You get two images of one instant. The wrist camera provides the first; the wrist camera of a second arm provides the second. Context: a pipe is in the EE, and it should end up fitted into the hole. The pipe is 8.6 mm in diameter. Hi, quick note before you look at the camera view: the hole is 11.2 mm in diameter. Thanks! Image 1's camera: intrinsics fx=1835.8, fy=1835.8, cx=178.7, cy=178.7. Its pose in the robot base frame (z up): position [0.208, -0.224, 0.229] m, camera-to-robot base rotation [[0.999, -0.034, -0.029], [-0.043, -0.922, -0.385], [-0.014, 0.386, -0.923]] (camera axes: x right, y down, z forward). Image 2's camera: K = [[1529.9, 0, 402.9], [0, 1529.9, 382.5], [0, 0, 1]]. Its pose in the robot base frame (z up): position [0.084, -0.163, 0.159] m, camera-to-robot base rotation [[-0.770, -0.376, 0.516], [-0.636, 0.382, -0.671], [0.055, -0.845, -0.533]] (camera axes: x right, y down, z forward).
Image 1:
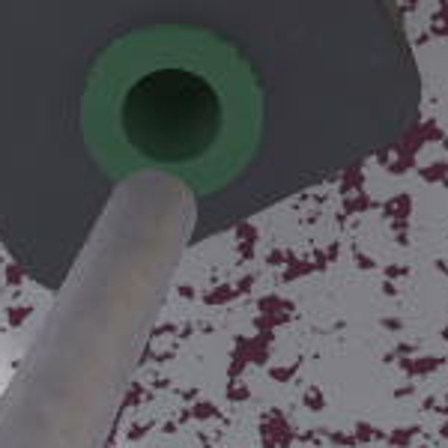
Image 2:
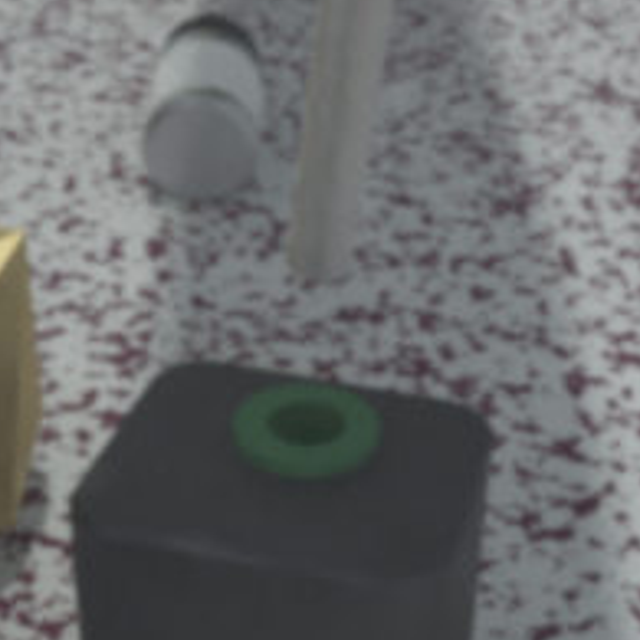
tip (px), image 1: x=153, y=210
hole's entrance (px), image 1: x=171, y=116
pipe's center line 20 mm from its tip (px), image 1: x=112, y=296
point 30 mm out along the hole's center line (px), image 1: x=166, y=228
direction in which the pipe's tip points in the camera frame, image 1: [0.16, -0.36, 0.92]
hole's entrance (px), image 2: x=306, y=423
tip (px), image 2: x=318, y=263
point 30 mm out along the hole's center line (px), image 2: x=311, y=228
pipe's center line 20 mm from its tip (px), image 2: x=337, y=128
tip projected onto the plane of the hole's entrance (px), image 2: x=313, y=426
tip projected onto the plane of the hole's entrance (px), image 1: x=159, y=117

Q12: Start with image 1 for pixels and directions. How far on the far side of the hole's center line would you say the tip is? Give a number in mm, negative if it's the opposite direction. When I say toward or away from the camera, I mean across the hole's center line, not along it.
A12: 0

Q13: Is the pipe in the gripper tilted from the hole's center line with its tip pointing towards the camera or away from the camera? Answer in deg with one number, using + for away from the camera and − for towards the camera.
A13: +1

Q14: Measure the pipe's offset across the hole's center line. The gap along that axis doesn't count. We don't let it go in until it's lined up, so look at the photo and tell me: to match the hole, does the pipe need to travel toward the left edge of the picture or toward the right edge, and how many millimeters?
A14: Toward the right edge, 1 mm

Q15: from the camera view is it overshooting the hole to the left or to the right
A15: to the left

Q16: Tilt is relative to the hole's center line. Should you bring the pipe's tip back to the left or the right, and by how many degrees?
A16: The left, 9°
